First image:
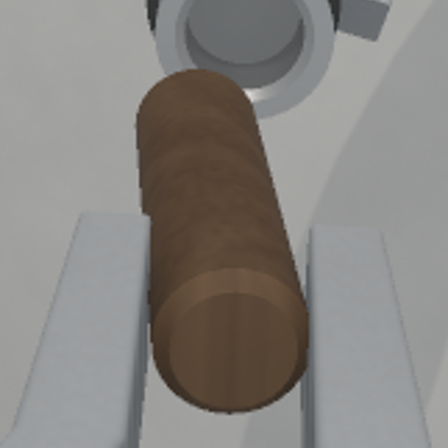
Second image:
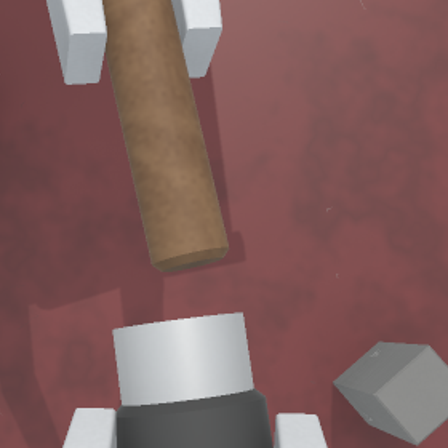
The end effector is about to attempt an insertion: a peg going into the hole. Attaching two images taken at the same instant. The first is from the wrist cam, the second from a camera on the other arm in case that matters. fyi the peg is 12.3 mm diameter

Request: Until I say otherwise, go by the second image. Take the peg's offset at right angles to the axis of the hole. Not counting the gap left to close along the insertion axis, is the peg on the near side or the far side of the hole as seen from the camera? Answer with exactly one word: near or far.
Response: far

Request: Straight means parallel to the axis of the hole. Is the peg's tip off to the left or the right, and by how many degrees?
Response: The right, 5°

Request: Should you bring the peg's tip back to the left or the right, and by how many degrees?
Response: The left, 5°

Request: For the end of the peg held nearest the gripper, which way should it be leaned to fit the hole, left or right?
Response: right

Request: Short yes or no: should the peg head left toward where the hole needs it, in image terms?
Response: Yes

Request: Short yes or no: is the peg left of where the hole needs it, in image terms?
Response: No
